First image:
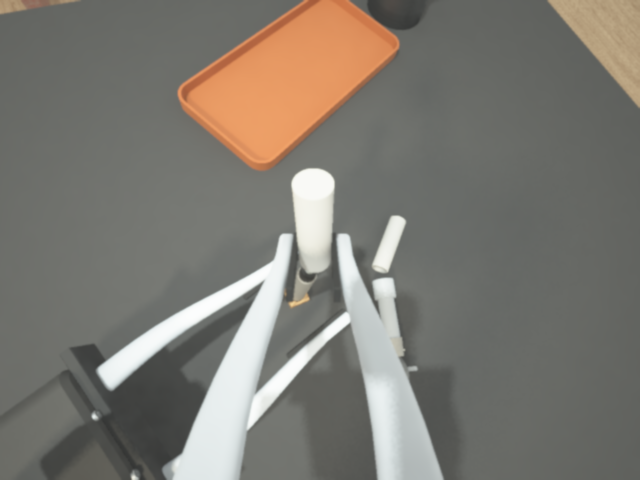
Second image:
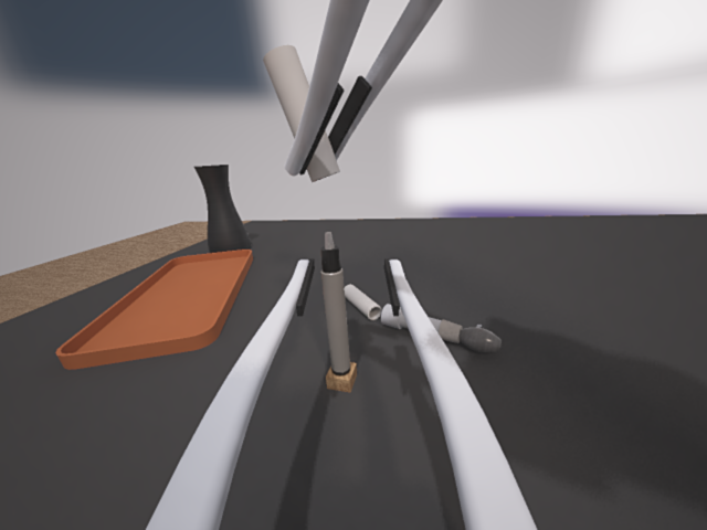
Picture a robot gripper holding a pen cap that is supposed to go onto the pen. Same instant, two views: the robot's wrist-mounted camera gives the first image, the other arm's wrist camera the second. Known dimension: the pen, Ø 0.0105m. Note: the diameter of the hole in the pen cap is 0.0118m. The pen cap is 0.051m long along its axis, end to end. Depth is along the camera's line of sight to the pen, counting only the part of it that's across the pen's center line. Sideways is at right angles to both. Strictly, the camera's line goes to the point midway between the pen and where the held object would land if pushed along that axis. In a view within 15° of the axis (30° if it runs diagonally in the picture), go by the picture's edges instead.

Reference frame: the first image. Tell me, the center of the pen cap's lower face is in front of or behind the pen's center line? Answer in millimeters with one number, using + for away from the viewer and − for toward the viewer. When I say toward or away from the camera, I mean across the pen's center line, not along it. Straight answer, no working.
-4.9
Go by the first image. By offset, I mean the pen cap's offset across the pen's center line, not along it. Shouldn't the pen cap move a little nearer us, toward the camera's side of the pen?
No
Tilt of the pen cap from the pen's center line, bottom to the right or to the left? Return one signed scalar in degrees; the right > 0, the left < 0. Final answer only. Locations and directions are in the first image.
14
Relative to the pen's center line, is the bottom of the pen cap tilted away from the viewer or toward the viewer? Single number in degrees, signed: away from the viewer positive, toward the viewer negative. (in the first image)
-9
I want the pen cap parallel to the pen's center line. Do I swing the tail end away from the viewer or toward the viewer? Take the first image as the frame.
Toward
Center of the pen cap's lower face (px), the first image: (315, 259)
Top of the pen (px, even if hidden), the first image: (311, 265)
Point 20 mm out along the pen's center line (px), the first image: (317, 255)
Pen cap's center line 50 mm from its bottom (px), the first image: (313, 185)
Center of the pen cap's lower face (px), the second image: (326, 177)
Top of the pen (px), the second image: (328, 232)
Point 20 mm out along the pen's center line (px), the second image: (324, 193)
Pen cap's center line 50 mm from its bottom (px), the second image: (280, 57)
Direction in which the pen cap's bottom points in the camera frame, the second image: [0.34, 0.89, 0.30]
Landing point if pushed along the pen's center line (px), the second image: (331, 234)
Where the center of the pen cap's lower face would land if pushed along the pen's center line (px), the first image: (307, 273)
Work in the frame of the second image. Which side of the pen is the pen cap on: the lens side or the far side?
the lens side
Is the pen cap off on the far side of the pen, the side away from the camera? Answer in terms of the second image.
No
